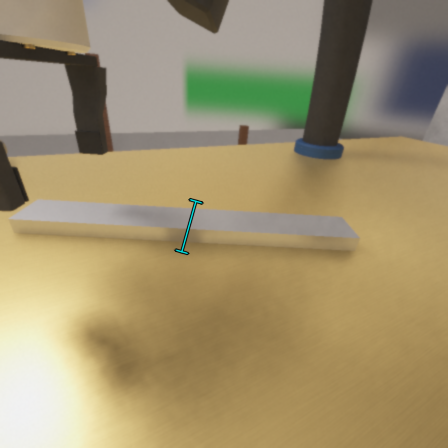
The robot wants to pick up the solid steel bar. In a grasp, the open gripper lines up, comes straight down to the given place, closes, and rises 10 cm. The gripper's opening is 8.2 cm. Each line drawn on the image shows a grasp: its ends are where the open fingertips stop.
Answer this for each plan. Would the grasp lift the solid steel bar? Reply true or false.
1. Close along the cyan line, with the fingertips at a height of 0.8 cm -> true
